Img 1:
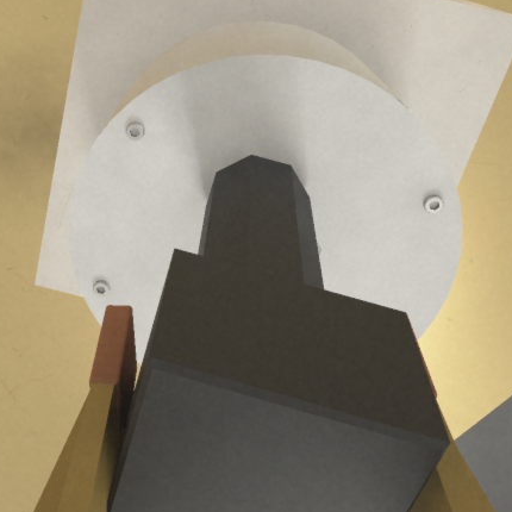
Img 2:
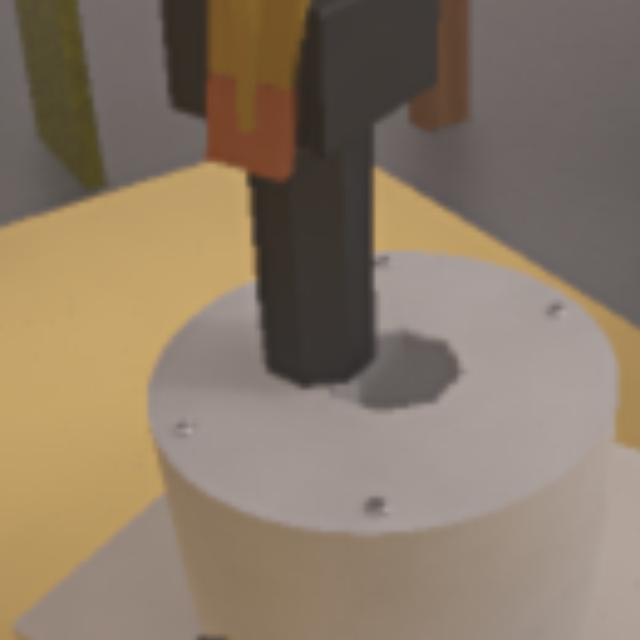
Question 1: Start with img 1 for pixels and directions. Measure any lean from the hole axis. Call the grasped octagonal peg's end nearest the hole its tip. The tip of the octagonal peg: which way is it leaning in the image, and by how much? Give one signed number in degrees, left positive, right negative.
-2°
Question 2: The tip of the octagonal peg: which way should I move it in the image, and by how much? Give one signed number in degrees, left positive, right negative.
2°
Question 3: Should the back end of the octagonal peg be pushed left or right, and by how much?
Right, 2°
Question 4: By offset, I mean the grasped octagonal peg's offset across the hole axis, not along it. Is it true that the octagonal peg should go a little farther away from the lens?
Yes
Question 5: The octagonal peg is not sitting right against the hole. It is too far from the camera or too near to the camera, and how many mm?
Too near to the camera, by 19.9 mm.
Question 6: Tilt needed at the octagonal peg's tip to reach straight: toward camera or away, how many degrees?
Away, 3°
